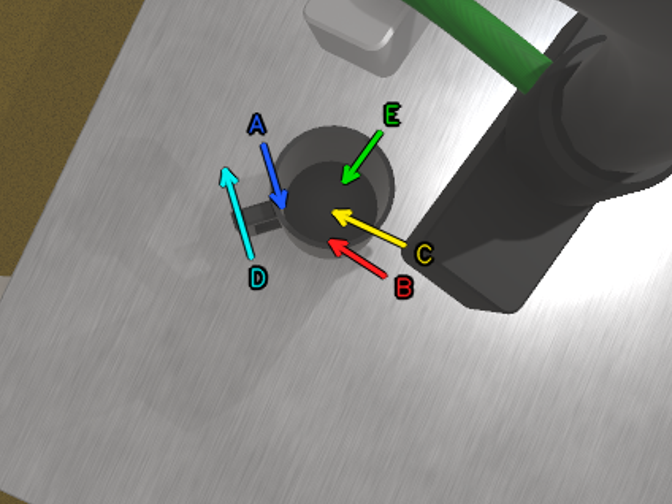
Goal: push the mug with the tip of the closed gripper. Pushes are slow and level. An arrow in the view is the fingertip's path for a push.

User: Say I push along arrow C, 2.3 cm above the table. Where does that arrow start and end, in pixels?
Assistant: From (404, 245) to (335, 212)

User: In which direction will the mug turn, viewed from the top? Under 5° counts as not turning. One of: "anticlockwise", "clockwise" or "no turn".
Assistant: no turn
